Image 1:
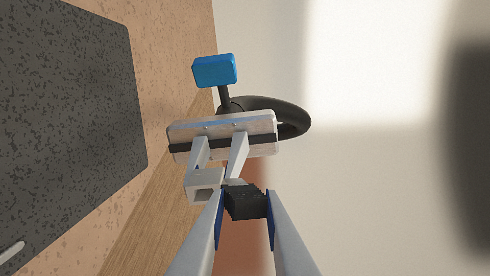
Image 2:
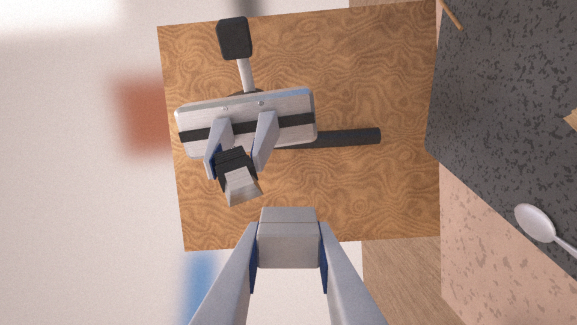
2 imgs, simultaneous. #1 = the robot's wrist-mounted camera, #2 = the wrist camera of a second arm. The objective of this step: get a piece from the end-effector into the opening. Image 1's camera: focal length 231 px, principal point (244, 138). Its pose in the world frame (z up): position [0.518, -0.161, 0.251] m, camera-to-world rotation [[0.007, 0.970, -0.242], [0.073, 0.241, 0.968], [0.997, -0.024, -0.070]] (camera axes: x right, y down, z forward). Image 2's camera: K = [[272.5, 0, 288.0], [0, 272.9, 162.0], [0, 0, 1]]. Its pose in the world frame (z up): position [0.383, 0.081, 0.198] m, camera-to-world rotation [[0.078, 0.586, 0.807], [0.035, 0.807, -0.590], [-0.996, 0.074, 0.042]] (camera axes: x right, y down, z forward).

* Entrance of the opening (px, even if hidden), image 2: (288, 221)

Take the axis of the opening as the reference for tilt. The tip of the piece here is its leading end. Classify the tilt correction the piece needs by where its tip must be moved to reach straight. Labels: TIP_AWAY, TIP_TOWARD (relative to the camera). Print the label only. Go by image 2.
TIP_TOWARD

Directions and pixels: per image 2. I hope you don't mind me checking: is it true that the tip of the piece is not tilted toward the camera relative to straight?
Yes
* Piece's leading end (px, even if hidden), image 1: (231, 185)
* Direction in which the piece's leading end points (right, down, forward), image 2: [0.35, 0.49, -0.80]
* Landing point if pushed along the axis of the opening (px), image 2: (242, 201)
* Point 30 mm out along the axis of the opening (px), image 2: (288, 198)

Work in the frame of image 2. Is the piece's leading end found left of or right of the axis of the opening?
Left
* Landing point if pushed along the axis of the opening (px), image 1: (232, 178)
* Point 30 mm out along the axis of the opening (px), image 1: (195, 223)

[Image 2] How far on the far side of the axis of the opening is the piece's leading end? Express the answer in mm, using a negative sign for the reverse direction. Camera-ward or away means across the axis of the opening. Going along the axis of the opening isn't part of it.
-7.7

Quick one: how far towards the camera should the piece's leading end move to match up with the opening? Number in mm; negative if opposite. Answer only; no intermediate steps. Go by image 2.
-7.7

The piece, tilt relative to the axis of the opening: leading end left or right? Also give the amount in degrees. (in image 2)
Right, 23 deg

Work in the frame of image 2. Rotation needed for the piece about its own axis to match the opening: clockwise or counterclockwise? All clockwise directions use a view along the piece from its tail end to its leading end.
Counterclockwise

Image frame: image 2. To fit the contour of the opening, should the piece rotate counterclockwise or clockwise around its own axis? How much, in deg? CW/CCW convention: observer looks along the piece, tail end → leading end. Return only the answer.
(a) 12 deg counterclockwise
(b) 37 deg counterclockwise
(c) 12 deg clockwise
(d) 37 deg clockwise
a
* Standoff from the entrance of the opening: 8.5 mm
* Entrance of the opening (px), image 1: (204, 194)
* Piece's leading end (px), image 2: (244, 194)
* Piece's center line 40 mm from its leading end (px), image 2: (230, 159)
